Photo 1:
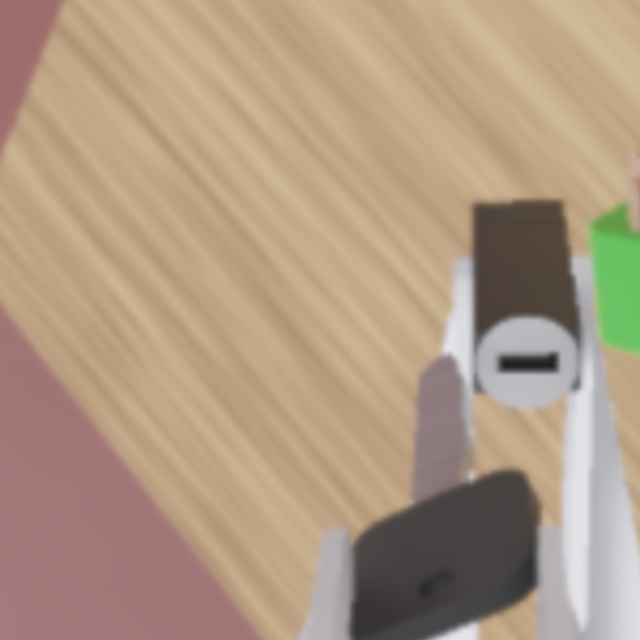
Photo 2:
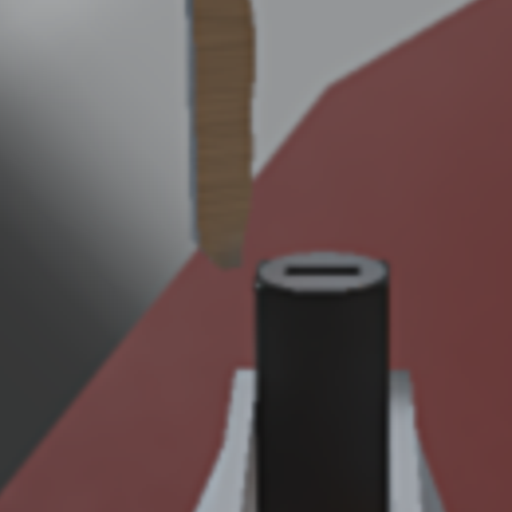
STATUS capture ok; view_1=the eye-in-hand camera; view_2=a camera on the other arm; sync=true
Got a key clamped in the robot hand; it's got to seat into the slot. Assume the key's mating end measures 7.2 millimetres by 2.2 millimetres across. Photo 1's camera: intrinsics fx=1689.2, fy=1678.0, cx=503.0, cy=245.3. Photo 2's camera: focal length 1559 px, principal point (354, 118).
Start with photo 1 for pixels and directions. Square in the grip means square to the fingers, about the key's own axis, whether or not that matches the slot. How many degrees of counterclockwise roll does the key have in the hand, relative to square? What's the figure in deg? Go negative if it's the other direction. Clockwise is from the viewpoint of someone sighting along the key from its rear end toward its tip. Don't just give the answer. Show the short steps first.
Across its tip, its midline runs from (440, 364) to (455, 357)
Square in the fingers, that would run from (439, 361) to (456, 361)
So it's rolled about 25° counterclockwise
So: +25
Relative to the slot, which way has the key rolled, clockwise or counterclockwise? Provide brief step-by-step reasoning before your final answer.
Across its tip, its midline runs from (440, 364) to (455, 357)
Matched to the slot, that would run from (439, 361) to (456, 361)
So it's rolled about 25° counterclockwise
So: counterclockwise
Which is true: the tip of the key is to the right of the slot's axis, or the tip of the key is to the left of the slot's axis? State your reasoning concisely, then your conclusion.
Tip at (448, 361), slot at (527, 363)
Gap along the axis ≈ 0.4 mm
Pushed straight in, it lands at (448, 359)
Its miss has a component of 79.0 px left
Scale that way ≈ 7.87 px/mm
Offset = 79.0 / 7.87 = 10.0 mm
So: left
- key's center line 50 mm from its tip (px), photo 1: (443, 592)
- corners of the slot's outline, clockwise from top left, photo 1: (496, 353), (558, 352), (558, 373), (496, 373)
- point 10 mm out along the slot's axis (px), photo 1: (530, 401)
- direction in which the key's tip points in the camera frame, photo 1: [-0.02, -0.40, 0.92]
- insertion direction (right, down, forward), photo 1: [-0.02, -0.40, 0.92]
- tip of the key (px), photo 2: (227, 265)
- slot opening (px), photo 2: (322, 271)
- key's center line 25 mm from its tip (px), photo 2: (223, 30)
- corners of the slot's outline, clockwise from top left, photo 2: (285, 266), (360, 266), (360, 275), (284, 275)
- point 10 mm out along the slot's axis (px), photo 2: (322, 178)
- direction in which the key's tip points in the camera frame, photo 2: [0.00, 0.98, 0.20]
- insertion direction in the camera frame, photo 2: [0.00, 0.98, 0.20]
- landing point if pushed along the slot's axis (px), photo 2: (227, 269)
